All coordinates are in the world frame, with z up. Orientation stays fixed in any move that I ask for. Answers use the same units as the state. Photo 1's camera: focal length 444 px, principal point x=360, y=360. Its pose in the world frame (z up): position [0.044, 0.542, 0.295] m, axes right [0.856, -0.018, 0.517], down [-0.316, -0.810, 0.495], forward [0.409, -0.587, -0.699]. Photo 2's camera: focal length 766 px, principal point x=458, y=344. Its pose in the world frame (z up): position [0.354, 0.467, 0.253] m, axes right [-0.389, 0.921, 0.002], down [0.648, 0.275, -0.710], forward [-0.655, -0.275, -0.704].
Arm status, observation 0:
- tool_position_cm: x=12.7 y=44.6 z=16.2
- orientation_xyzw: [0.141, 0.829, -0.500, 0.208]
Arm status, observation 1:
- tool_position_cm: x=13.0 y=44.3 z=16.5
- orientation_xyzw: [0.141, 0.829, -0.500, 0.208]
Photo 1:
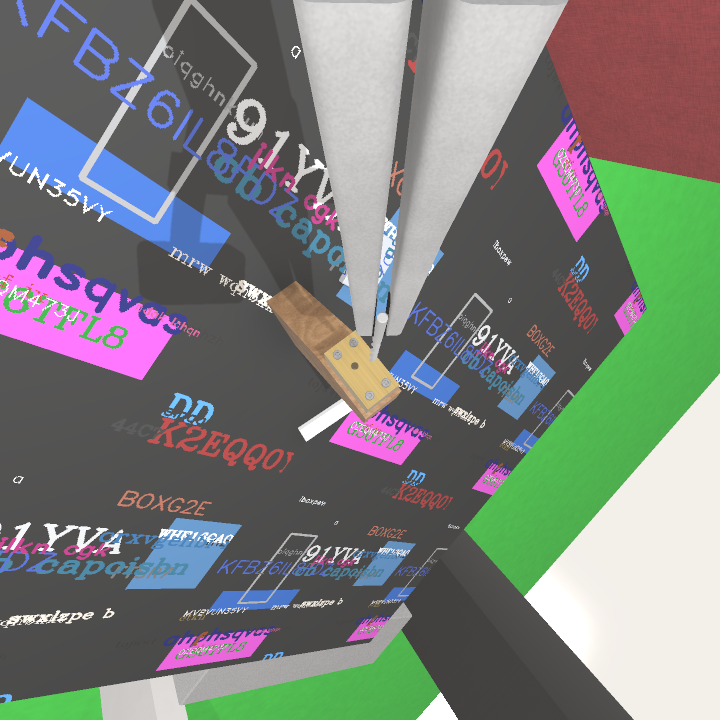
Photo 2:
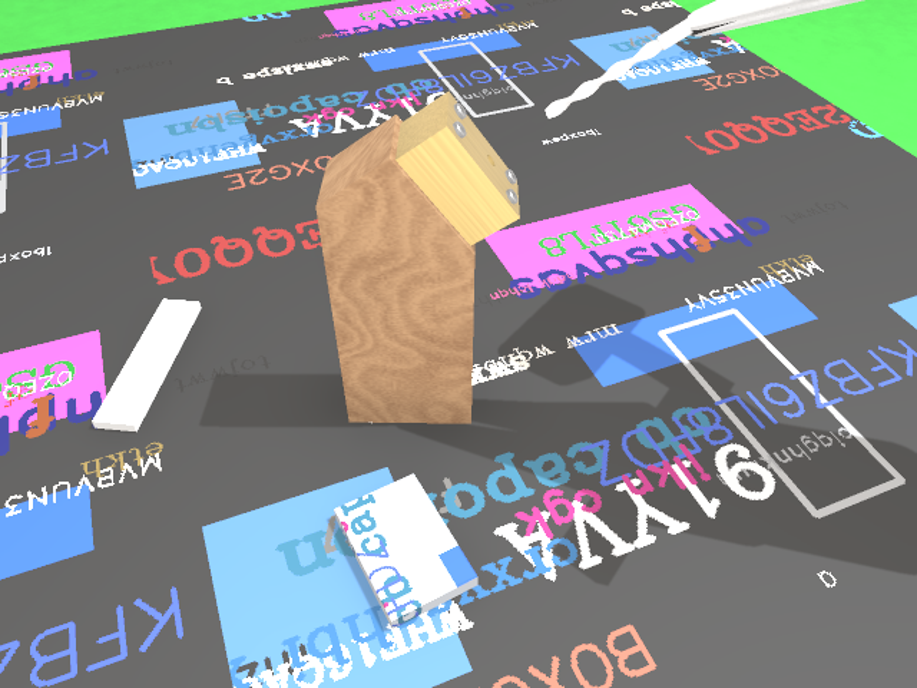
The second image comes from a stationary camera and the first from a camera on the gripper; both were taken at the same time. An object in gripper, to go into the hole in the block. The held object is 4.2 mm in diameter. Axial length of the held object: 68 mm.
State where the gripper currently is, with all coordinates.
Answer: x=13.0 y=44.3 z=16.5
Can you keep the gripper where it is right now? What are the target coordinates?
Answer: x=13.0 y=44.3 z=16.5
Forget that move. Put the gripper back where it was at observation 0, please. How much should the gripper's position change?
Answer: x=-0.3 y=0.3 z=-0.3
